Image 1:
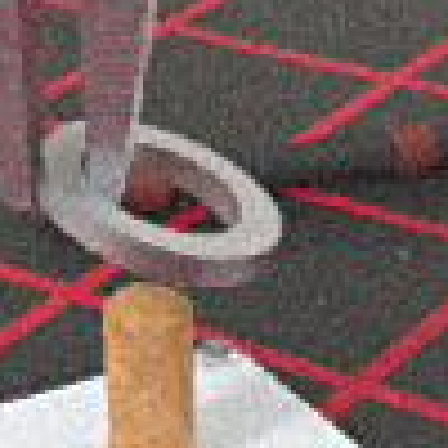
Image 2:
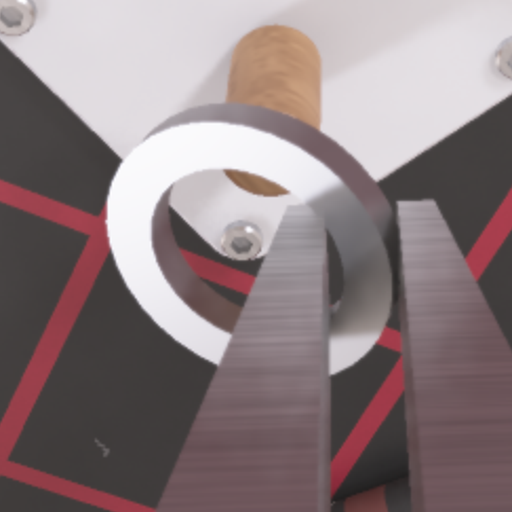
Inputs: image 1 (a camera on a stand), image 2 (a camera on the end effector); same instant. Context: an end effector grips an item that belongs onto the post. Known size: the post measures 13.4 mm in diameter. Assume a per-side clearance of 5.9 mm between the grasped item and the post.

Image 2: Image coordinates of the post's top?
(268, 160)
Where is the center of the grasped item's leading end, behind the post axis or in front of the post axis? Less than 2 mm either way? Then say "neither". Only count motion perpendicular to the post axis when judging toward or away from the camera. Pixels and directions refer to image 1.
Behind
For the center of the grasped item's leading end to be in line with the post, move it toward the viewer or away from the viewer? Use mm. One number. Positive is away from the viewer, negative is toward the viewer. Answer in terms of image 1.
-2.6
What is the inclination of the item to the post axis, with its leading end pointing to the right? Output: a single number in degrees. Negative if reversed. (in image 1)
-20
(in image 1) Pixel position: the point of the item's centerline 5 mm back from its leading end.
(161, 187)
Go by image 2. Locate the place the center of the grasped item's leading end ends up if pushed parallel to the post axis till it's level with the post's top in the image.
(266, 177)
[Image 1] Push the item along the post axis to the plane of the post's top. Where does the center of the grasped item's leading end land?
(153, 291)
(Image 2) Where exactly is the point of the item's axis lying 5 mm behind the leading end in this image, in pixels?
(245, 258)
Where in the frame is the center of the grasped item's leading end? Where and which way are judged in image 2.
(261, 234)
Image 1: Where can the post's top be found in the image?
(147, 299)
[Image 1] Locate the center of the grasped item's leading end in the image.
(151, 215)
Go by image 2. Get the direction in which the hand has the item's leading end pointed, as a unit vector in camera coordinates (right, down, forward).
[0.33, -0.47, 0.82]
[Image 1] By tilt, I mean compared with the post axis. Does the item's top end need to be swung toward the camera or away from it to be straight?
The top end needs to be swung away from the camera.
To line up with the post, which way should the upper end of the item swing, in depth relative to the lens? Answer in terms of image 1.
Away from the lens
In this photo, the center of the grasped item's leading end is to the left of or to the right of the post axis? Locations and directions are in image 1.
Right
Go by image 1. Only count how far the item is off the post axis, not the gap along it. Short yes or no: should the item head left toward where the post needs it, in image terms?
Yes
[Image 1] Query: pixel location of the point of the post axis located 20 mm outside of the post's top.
(143, 178)
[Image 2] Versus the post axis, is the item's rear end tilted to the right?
No
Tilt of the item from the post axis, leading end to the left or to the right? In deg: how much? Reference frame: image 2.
Right, 20°
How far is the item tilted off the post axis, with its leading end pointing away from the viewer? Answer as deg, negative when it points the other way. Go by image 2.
-2
